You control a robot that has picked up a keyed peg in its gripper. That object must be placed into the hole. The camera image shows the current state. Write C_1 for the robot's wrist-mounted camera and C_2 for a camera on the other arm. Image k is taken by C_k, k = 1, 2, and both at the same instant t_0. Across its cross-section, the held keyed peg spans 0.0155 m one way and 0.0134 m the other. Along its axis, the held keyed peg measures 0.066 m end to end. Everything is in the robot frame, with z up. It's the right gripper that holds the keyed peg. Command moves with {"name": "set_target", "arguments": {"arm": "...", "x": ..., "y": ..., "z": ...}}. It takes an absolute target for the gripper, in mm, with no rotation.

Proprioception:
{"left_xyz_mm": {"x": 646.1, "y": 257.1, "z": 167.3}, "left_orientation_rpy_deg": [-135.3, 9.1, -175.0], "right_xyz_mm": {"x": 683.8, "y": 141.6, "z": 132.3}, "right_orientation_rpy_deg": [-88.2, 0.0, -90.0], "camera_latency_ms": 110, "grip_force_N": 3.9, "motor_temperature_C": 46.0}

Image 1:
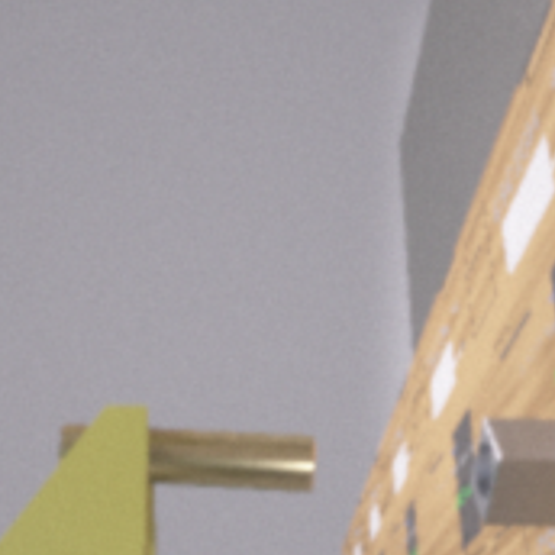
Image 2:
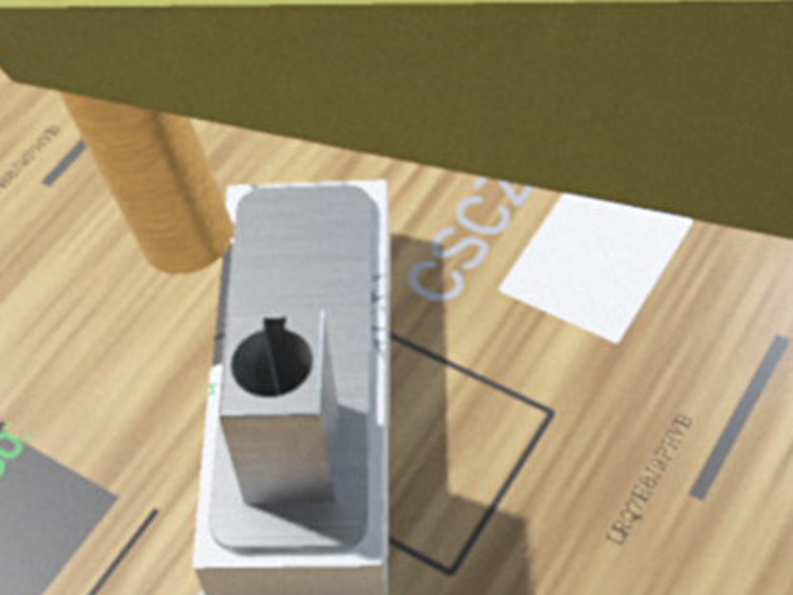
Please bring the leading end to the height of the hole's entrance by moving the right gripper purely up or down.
{"name": "set_target", "arguments": {"arm": "right", "x": 683.8, "y": 141.6, "z": 91.3}}
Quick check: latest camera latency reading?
110 ms
